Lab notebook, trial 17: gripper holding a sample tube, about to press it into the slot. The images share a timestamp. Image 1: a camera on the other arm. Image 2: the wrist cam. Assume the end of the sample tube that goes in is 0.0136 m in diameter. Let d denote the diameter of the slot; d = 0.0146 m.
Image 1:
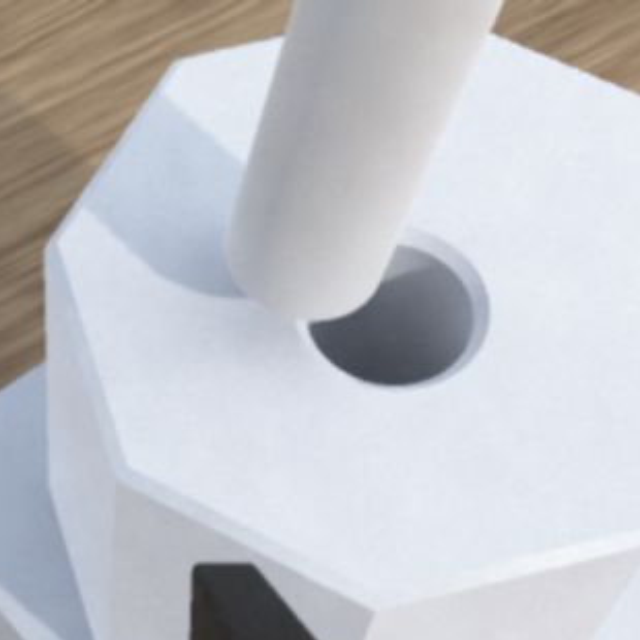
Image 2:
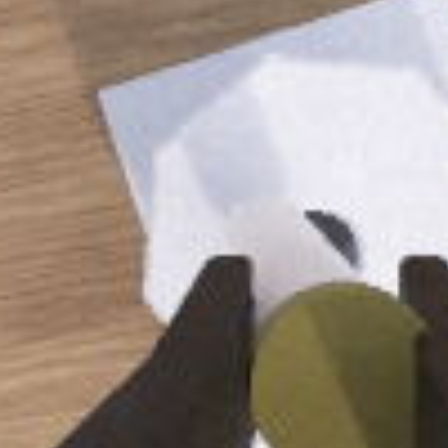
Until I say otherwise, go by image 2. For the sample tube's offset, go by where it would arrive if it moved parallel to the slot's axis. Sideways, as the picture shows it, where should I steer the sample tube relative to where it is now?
Further right

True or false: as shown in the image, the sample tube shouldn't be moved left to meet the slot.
True

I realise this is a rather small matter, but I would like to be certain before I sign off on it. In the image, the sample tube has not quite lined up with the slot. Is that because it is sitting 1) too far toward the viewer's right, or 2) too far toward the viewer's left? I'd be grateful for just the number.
2

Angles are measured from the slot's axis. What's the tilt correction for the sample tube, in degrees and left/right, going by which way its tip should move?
7° right

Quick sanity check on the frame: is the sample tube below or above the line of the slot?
Above
